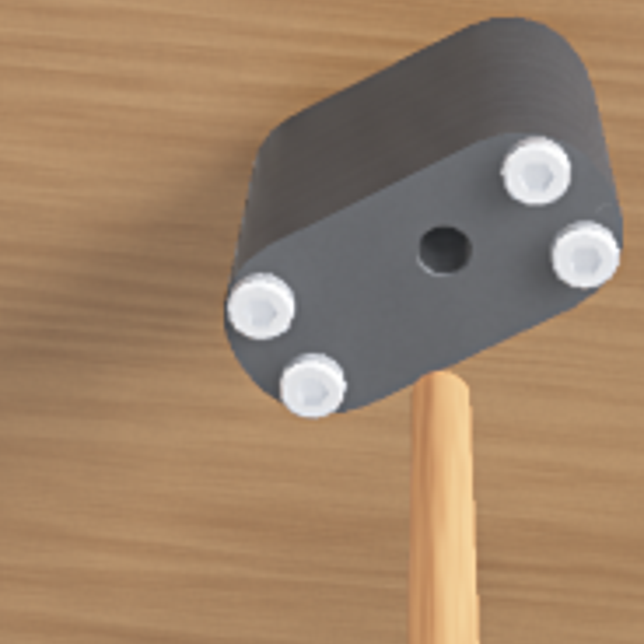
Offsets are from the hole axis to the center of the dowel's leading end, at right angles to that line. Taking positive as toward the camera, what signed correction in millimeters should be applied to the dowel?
-9.5 mm
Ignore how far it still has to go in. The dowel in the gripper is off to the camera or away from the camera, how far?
To the camera, 9.5 mm.
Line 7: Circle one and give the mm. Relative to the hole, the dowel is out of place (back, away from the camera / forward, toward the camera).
Forward, toward the camera, 9.5 mm
